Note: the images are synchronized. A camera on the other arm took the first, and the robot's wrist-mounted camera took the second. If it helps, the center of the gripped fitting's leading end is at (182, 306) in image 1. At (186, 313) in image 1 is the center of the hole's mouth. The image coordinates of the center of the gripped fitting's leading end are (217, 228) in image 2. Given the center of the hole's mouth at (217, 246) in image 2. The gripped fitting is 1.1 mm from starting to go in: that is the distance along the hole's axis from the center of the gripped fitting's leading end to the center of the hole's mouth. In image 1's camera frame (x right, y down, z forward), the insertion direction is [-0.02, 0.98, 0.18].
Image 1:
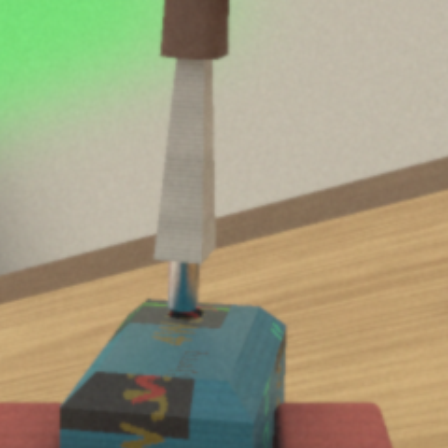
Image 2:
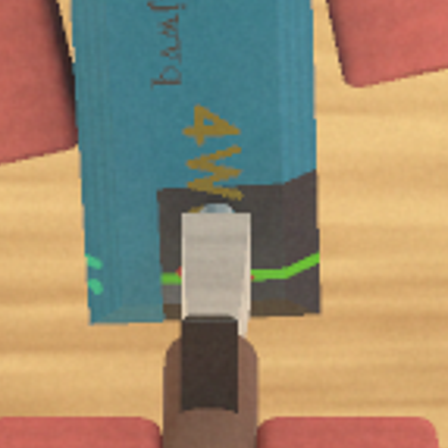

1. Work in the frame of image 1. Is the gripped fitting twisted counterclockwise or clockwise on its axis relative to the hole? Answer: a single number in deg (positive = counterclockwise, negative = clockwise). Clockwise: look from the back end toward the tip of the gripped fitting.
-3

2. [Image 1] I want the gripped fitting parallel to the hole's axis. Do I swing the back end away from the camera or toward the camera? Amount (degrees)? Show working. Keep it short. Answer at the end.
If it were straight, the gripped fitting would be seen about 74° from end-on
It's seen about 75° from end-on
Its back end leans 75 - 74 = 1° away from the camera, so its tip points toward the camera
So: 1 degree toward

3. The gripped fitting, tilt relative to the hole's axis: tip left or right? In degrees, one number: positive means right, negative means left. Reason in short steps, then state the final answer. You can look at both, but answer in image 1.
Tip at (182, 306)
20 mm back along its center line: (193, 84)
If it were straight, that would be at (187, 84)
The difference has a component of 5.9 px right
At about 11.47 px/mm, that's 5.9 / 11.47 = 0.5 mm
Its back end leans asin(0.5 / 20) = 1° that way, so its tip points left
So: -1

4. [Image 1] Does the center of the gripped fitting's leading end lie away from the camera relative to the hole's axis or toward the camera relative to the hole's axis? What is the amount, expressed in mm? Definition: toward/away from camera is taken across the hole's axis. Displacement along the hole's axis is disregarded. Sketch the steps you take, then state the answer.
Image 1: tip at (182, 306), hole at (186, 313)
Image 2: tip at (217, 228), hole at (217, 246)
Let g be the gap along the axis, d the offset away from image 1's camera, and s the offset to the right in image 1
s ≈ -0.3 mm
In image 1 it looks 0.6 mm out along the axis: 0.96 g + 0.28 d = 0.6
In image 2 it looks -1.1 mm out along the axis: 0.4 g + 0.9 d + 0.16 s = -1.1
Solving: g = 1.1 mm, d = -1.7 mm
So: 1.7 mm toward

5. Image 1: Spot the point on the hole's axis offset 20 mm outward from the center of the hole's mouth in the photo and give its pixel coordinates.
(190, 94)

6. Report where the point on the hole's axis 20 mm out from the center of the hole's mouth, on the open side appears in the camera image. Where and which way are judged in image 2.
(220, 390)

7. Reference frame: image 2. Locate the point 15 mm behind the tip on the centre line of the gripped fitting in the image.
(213, 335)

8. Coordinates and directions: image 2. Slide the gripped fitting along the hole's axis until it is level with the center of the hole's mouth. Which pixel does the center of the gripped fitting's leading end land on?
(216, 221)

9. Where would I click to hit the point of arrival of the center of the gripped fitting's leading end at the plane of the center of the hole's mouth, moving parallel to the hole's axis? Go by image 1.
(182, 318)
